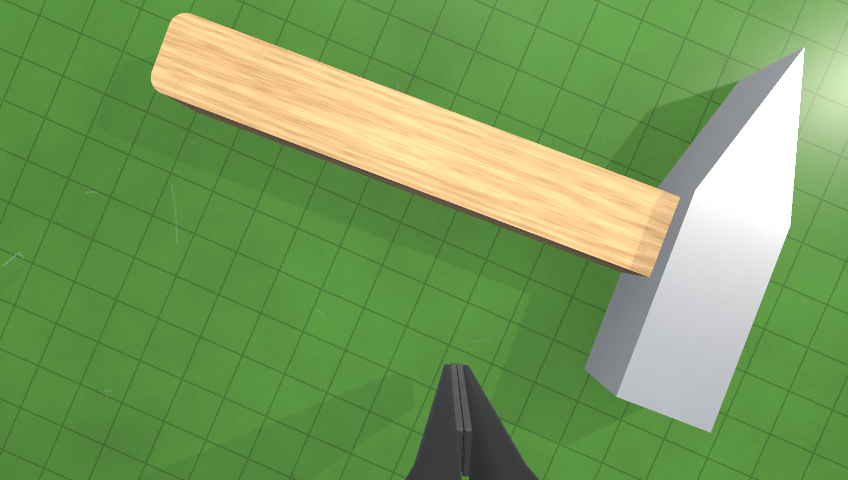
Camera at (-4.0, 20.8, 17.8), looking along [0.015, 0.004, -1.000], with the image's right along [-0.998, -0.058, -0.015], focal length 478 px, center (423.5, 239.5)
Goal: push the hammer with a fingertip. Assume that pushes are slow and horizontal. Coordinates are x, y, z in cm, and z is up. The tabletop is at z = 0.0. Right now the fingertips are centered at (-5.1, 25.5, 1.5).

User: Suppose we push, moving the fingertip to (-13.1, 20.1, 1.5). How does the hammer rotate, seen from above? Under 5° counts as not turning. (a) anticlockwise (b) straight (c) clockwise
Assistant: b

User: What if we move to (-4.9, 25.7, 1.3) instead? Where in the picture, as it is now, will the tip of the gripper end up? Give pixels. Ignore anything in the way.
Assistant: (449, 383)
